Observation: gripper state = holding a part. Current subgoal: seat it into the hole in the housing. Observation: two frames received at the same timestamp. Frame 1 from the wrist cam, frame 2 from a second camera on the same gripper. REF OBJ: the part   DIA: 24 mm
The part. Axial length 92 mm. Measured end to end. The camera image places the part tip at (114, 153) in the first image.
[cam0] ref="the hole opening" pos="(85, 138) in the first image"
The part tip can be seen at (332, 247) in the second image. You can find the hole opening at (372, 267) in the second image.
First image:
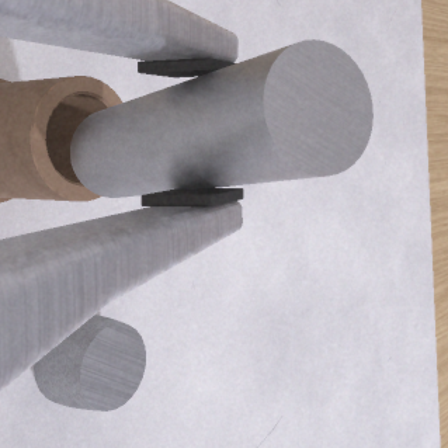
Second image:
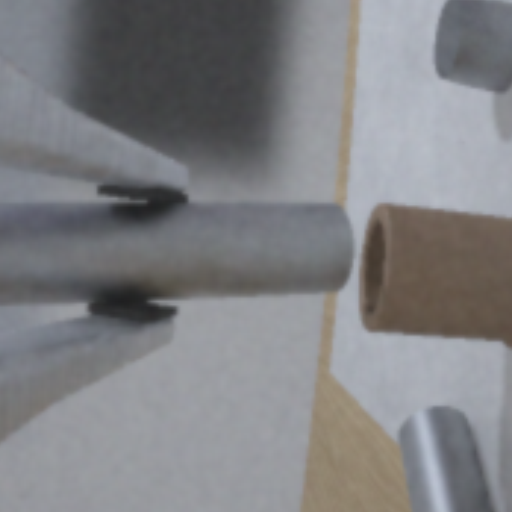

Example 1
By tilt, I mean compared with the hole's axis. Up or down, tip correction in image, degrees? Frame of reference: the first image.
Up 5.1°
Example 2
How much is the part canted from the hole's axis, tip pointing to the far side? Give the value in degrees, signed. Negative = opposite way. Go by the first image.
18.6
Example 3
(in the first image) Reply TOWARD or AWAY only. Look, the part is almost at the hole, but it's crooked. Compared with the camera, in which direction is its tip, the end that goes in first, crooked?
AWAY
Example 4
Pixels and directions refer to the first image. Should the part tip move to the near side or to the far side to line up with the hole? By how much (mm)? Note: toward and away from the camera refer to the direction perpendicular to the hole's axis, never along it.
0 mm
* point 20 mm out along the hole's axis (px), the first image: (135, 137)
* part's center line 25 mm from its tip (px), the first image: (154, 144)
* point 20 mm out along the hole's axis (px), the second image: (299, 260)
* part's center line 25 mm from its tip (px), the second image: (244, 249)
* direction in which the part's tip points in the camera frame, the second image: [0.94, -0.02, 0.35]
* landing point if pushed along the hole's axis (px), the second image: (374, 251)
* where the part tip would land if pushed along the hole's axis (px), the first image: (85, 153)
